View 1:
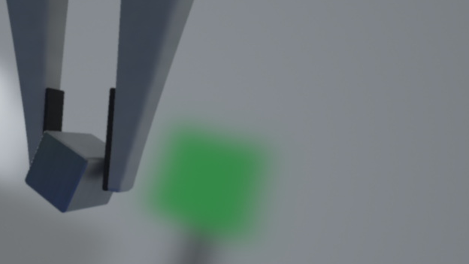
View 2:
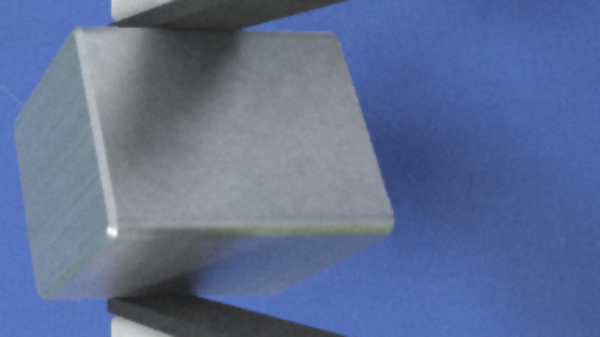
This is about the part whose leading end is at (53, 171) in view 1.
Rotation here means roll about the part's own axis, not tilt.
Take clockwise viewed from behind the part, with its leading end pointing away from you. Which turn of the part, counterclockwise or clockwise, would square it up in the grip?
Clockwise
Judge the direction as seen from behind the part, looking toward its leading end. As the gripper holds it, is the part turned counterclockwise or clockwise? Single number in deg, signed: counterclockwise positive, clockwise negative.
24
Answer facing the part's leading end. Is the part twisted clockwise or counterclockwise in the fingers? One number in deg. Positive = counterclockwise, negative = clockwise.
-24
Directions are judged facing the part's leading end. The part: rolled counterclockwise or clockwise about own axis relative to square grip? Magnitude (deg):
Clockwise, 24°
